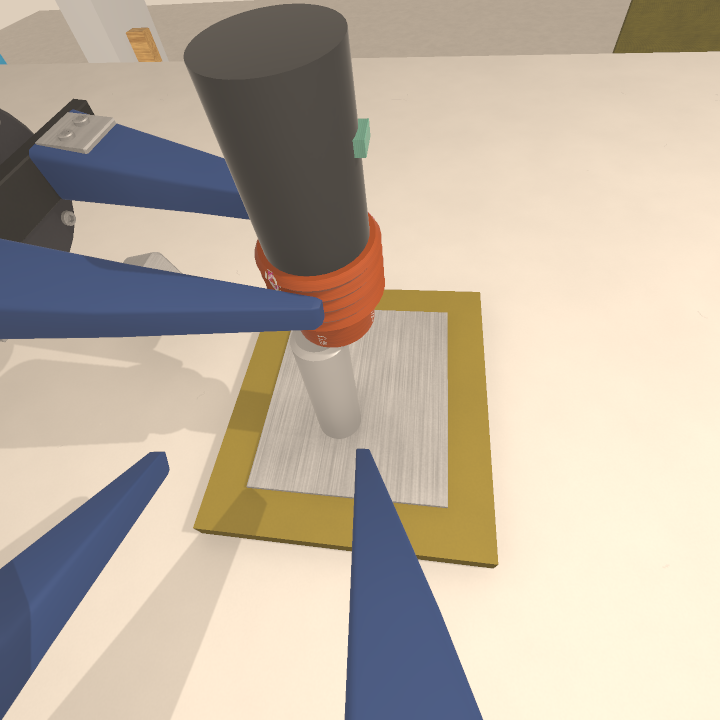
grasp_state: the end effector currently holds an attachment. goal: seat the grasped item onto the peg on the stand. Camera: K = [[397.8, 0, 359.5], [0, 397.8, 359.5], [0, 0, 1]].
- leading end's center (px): (336, 315)
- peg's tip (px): (317, 333)
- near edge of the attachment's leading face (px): (344, 346)
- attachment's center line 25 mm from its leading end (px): (321, 257)
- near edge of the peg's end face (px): (320, 351)
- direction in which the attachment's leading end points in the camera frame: [0.11, 0.52, 0.85]
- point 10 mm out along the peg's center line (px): (311, 312)
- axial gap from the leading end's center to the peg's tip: 4.1 mm
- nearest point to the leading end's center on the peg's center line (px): (314, 325)
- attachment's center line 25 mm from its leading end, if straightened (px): (323, 253)
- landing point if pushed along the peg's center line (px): (337, 324)
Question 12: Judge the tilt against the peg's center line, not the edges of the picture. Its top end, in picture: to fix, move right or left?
right
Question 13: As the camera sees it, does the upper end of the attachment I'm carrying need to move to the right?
Yes
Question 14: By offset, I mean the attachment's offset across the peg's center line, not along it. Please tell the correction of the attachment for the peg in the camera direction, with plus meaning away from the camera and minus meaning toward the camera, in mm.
-2.0 mm
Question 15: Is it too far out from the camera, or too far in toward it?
Too far out from the camera, 2.0 mm.
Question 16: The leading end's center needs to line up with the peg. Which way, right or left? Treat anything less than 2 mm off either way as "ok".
left
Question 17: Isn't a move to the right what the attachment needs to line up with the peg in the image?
No
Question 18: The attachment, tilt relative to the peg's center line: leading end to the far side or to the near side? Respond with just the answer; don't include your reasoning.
far side
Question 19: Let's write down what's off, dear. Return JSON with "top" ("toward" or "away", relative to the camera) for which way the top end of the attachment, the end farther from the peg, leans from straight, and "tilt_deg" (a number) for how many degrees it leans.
{"top": "toward", "tilt_deg": 3.7}
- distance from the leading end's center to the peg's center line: 7.5 mm
